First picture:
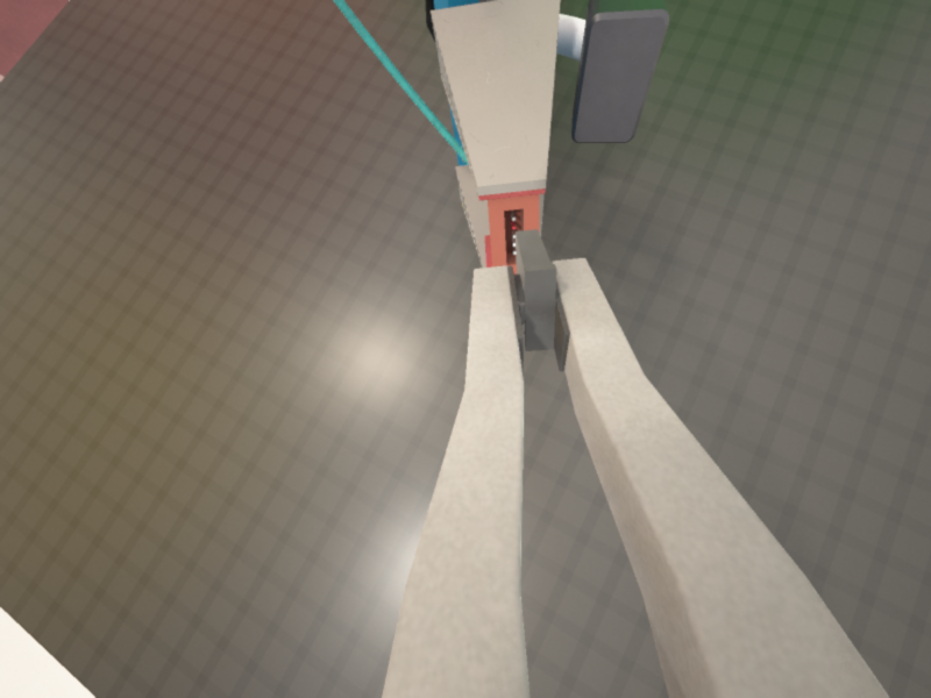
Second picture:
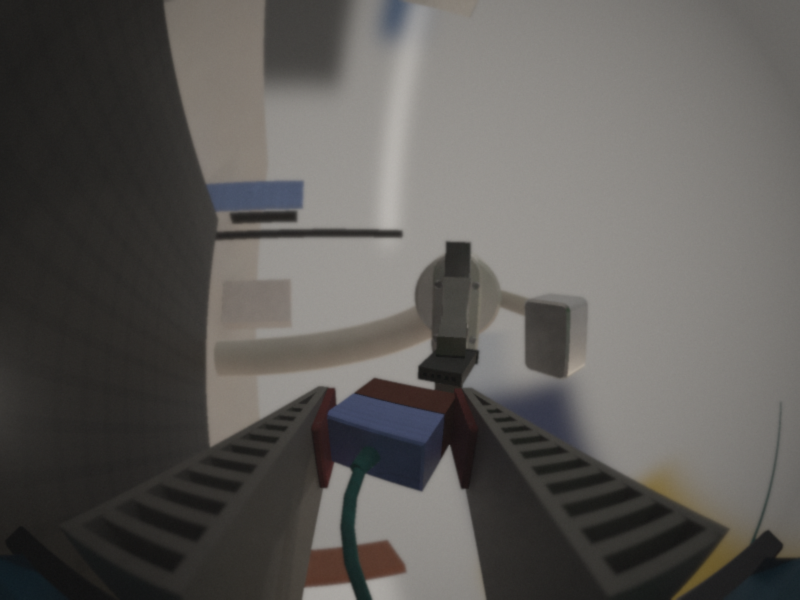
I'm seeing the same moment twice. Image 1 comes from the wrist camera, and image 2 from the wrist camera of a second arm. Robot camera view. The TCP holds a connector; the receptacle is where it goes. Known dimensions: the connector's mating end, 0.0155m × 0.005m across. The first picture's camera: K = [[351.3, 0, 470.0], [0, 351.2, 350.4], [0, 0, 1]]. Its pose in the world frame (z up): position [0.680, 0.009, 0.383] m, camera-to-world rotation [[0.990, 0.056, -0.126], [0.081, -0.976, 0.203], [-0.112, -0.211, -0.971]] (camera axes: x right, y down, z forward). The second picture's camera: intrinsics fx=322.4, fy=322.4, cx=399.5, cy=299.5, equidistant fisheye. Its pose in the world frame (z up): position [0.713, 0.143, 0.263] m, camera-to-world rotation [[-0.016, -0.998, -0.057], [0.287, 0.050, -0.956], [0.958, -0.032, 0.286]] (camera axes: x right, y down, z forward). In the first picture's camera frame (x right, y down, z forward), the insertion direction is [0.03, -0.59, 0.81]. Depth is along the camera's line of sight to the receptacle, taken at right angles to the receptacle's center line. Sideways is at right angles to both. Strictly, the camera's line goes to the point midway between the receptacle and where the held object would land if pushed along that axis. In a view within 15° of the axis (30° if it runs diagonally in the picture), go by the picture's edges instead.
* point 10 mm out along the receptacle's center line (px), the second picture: (425, 393)
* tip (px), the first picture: (526, 262)
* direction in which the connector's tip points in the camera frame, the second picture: [-0.42, 0.17, -0.89]
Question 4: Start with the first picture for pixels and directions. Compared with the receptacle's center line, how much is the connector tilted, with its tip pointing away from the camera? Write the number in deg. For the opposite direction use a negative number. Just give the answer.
0
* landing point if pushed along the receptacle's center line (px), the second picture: (416, 404)
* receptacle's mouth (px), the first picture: (514, 238)
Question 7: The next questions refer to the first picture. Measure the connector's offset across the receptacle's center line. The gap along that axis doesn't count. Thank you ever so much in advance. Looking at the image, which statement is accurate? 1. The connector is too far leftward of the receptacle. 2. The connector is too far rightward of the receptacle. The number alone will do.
2
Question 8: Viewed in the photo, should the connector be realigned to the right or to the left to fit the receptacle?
Left
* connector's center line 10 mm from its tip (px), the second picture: (447, 366)
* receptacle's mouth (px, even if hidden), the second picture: (413, 407)
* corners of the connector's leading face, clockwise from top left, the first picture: (515, 231), (537, 228), (537, 290), (517, 292)
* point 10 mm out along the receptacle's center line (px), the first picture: (517, 250)
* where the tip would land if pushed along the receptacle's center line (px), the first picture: (519, 235)
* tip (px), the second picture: (439, 376)
